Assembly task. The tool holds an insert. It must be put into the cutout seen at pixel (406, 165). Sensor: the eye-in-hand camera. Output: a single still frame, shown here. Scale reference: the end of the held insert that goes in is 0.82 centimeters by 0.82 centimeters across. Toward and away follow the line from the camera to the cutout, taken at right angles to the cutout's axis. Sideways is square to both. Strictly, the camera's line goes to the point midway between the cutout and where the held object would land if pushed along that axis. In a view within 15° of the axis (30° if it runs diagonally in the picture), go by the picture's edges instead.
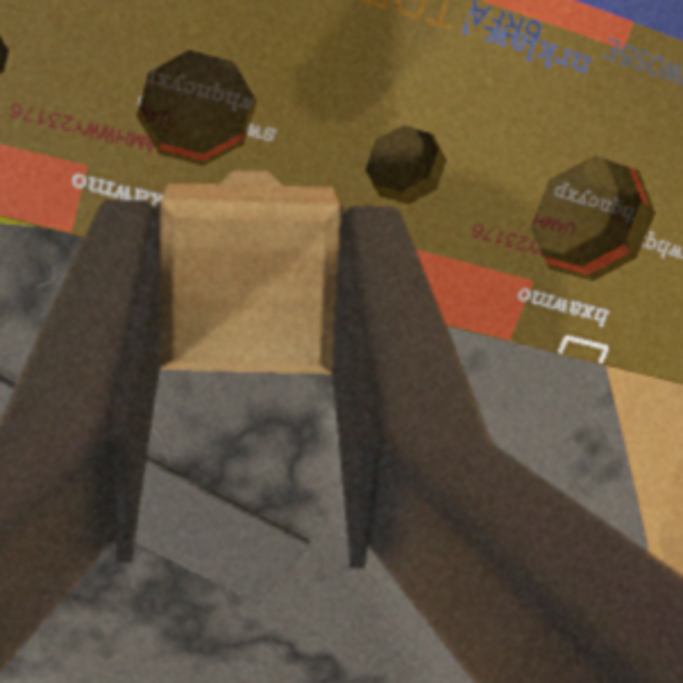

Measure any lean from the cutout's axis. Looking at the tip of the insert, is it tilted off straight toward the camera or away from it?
Away
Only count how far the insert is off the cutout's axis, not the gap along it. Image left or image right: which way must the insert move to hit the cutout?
Image right
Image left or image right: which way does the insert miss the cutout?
Image left
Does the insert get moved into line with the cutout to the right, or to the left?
right
